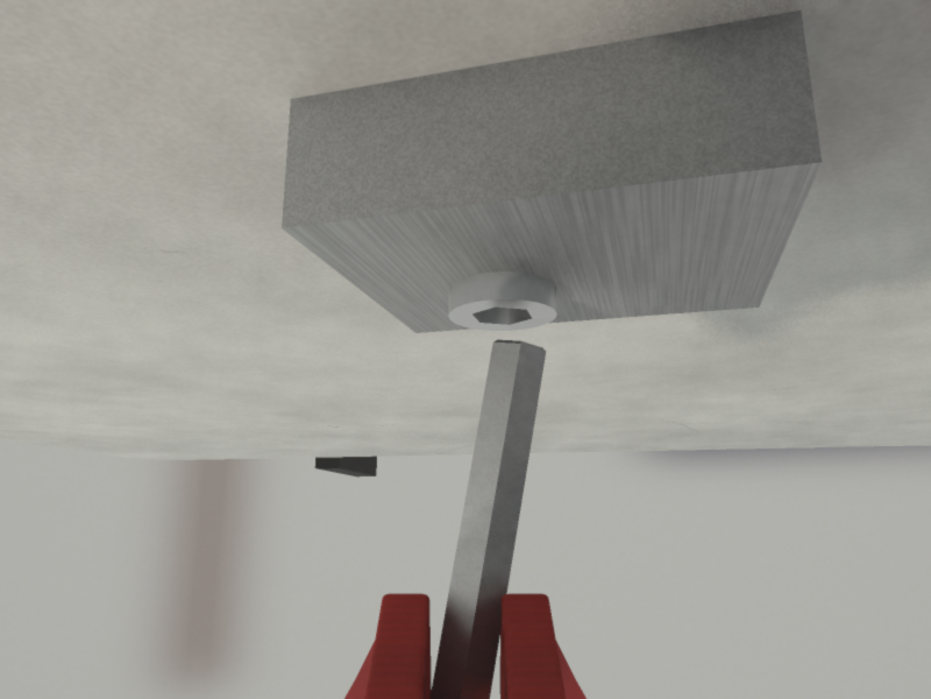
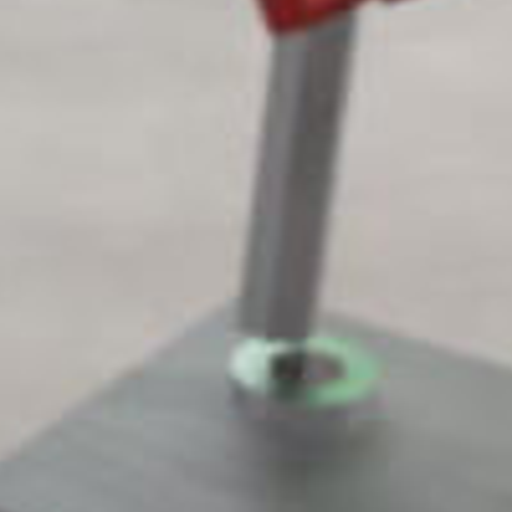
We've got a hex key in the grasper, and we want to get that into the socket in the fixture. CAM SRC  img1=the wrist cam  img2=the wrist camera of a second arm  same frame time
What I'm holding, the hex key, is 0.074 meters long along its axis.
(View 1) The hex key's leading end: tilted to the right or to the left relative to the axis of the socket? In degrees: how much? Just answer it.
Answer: 10.5° right
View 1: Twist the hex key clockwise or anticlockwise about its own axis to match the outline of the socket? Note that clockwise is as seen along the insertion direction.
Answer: anticlockwise
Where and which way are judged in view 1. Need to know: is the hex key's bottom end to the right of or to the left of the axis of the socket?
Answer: right
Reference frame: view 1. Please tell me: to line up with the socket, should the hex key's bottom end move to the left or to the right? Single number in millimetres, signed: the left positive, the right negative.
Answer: +2.1
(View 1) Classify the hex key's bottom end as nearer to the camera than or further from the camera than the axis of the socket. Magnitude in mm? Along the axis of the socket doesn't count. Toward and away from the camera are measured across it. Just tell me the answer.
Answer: 2.1 mm further
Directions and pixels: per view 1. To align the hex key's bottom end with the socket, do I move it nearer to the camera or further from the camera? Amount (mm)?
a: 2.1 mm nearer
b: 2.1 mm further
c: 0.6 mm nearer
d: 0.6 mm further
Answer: a
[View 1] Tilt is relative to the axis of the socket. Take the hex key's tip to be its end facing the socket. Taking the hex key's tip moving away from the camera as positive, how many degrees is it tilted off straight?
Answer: -2.4°
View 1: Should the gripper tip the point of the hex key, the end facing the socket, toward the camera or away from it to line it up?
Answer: Away from it
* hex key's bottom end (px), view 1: (519, 346)
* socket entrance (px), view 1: (502, 316)
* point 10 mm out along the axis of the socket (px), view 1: (503, 391)
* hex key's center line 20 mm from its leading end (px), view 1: (493, 498)
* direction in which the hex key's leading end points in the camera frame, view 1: [0.18, -0.97, 0.19]
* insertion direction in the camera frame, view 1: [0.00, -0.97, 0.25]
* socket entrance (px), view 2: (306, 367)
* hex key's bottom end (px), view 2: (276, 333)
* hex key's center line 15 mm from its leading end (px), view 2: (295, 182)
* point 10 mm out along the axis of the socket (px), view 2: (310, 273)
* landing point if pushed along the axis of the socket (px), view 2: (275, 366)
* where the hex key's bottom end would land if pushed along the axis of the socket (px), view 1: (518, 320)
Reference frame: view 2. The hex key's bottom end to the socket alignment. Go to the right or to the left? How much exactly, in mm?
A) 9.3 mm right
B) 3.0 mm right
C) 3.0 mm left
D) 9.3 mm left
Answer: B
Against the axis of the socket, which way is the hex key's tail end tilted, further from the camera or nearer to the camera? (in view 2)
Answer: further
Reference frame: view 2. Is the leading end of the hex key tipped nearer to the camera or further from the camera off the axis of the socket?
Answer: nearer
